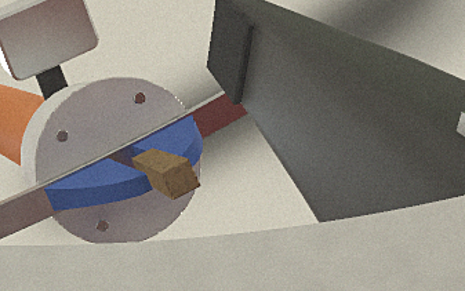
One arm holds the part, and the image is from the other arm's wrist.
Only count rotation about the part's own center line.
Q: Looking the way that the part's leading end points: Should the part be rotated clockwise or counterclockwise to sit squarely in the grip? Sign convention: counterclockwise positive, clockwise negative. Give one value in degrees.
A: 0
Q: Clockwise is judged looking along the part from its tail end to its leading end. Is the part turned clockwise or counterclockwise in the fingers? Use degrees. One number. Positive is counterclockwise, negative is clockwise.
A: 0
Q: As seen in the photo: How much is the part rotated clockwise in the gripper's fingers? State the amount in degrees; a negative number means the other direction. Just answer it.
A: 0
